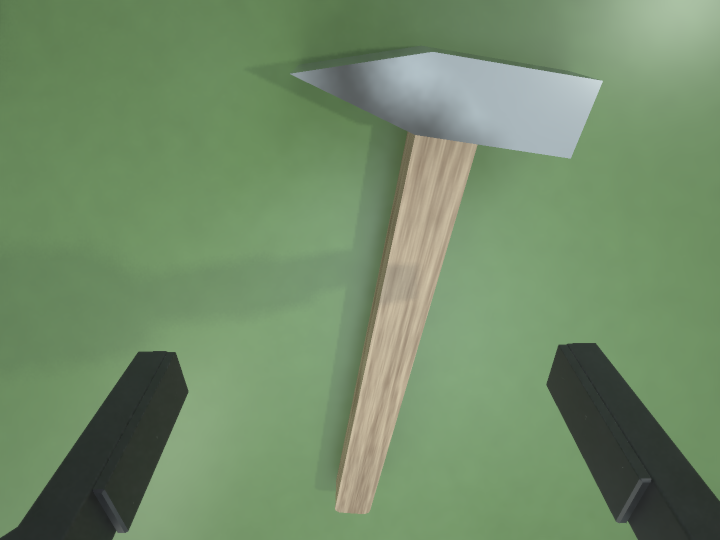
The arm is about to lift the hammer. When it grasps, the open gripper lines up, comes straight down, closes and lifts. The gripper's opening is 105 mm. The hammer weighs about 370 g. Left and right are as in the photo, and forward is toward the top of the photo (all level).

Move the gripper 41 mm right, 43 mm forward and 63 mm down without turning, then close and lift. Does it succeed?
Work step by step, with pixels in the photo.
Open fingertips: (332, 155) and (623, 149)
Their height above the table: 9 mm
Way in: clear.
The fingers overlap it by 15 mm from their tips.
Width at the pads: 53 mm
Once gripped, the pads press on it about 10° from head-on.
Weight: about 370 g
Center of mass: (447, 149), 12 mm horizontally from the middle of where it's gripped
The pads can hold that.
Answer: Yes.

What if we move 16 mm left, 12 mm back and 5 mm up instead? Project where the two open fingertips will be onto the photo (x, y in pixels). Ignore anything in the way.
(132, 414) and (494, 407)

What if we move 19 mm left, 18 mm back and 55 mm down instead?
(191, 305) and (442, 300)

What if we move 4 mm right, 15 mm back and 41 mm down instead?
(239, 322) and (511, 317)

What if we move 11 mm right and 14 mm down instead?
(233, 339) and (569, 333)

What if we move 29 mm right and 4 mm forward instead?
(282, 359) and (656, 352)

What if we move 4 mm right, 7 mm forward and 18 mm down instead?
(212, 312) and (548, 306)

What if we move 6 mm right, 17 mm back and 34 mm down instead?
(238, 338) and (519, 333)
